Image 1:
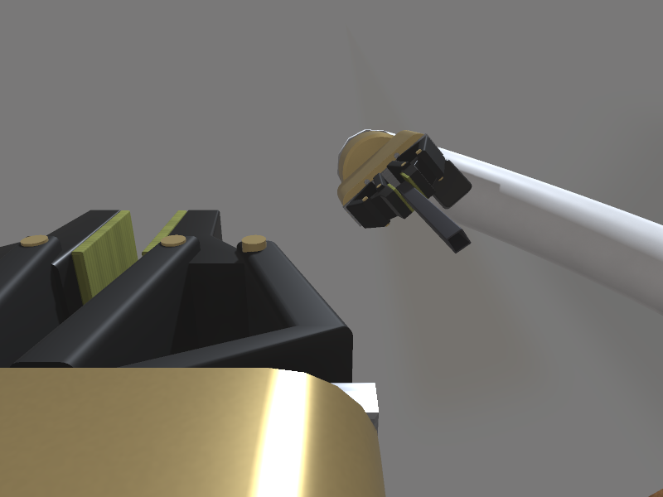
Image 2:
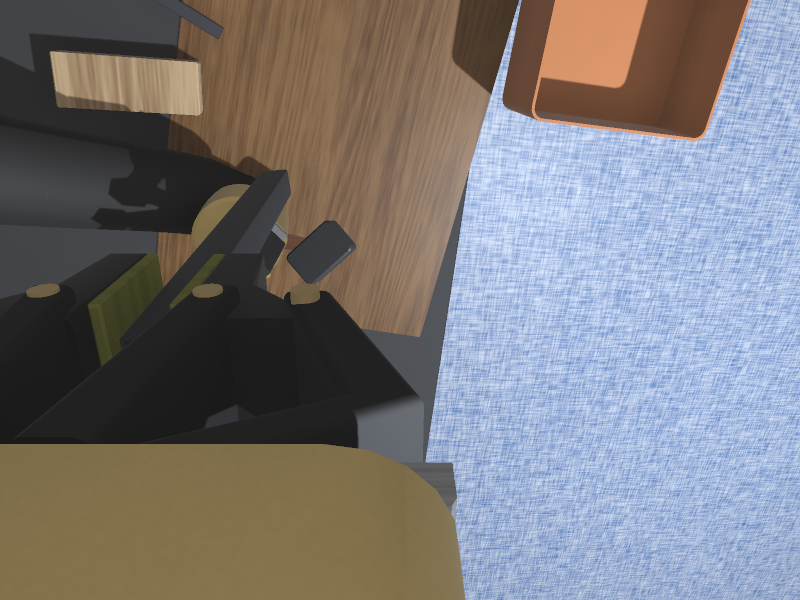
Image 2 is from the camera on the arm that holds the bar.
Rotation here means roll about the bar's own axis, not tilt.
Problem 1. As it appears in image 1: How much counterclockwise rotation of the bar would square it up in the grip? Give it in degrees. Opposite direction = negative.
5

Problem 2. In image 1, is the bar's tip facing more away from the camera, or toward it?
toward

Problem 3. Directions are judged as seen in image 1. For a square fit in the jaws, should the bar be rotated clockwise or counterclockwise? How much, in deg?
counterclockwise, 5 degrees
